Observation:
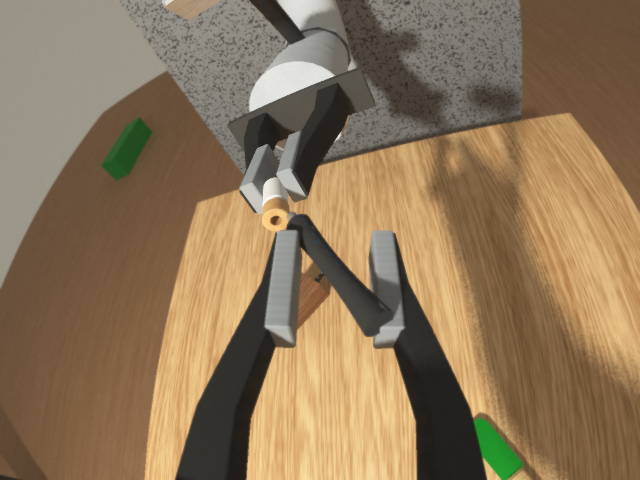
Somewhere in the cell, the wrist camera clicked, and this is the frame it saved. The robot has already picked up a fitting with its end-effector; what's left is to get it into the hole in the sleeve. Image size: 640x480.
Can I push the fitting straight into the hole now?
Not yet. Tilt the fitting's back end 21 deg left and 2 deg away from the camera, pivoting on its tip. Shift the fitting 0.52 cm left and 0.24 cm away from the camera. Then slide it straight in.
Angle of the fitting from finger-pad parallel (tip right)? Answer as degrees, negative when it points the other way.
-30
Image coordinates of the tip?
(291, 216)
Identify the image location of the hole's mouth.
(276, 220)
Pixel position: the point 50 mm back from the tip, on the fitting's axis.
(374, 318)
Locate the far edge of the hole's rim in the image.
(276, 225)
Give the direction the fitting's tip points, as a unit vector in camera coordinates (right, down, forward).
[-0.47, -0.55, 0.69]
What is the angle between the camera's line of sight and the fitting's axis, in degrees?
40 deg
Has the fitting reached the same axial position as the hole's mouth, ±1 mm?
Yes
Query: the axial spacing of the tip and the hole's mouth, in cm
0.10 cm
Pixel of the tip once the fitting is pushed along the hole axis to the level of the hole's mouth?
(290, 214)
